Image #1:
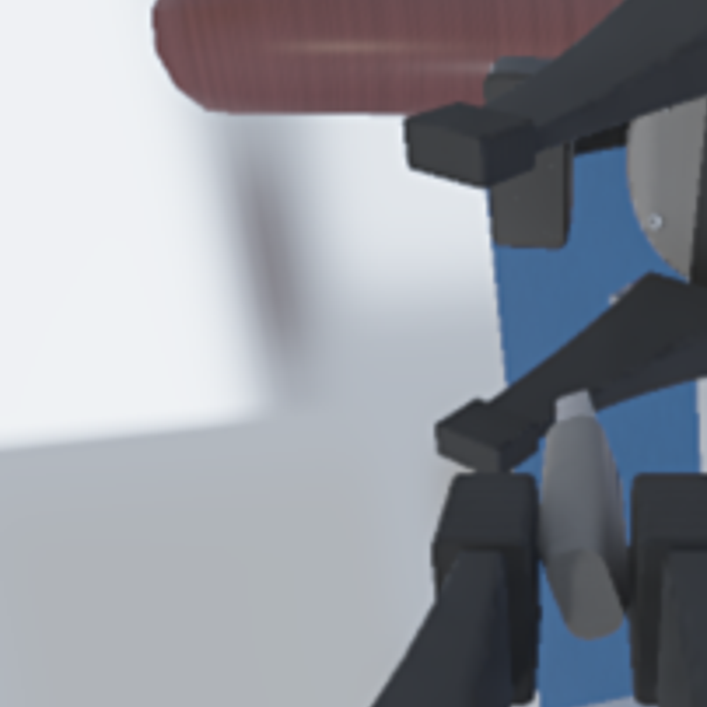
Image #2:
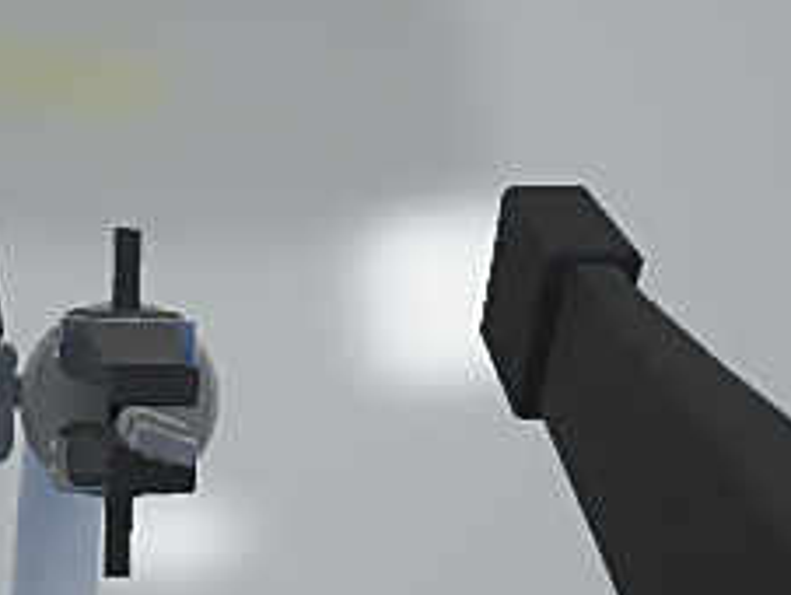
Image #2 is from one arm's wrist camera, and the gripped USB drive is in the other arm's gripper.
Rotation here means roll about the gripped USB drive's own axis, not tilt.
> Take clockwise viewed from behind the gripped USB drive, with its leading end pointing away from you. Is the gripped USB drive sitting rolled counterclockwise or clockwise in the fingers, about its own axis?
Counterclockwise
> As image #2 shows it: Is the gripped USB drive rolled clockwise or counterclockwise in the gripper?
Clockwise
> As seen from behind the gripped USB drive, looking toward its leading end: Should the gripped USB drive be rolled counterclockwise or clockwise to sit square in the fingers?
Clockwise
